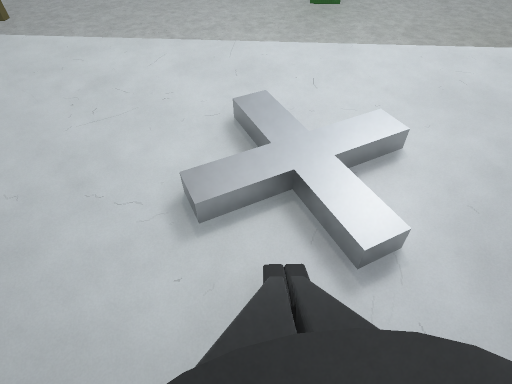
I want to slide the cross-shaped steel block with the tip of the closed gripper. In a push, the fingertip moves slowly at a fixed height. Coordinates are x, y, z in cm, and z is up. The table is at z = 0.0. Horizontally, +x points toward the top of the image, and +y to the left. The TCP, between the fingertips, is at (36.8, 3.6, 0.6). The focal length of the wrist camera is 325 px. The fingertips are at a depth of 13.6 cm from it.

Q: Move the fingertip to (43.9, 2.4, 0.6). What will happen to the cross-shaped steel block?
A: It slides along with almost no turn.

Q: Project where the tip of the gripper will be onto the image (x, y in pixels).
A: (297, 164)

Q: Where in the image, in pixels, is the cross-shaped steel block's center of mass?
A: (301, 159)

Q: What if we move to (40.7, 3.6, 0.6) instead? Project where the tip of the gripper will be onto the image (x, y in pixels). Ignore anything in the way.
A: (279, 206)
